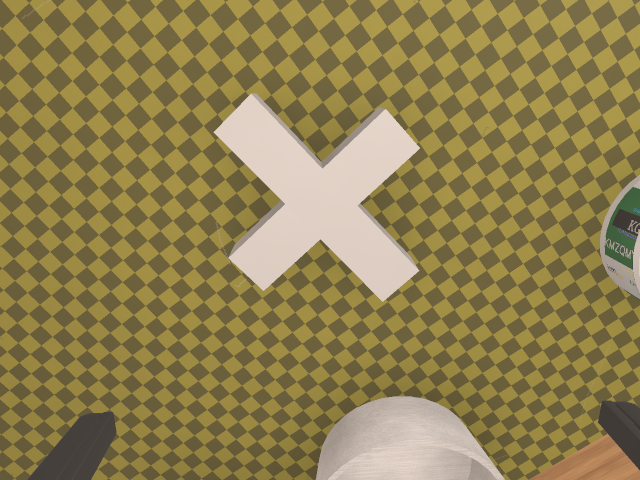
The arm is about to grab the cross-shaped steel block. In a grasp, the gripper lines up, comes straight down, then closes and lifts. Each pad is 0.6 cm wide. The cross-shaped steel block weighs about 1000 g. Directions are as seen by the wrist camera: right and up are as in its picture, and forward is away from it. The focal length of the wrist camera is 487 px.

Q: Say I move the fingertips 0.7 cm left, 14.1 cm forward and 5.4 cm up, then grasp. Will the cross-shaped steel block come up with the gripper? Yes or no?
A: No
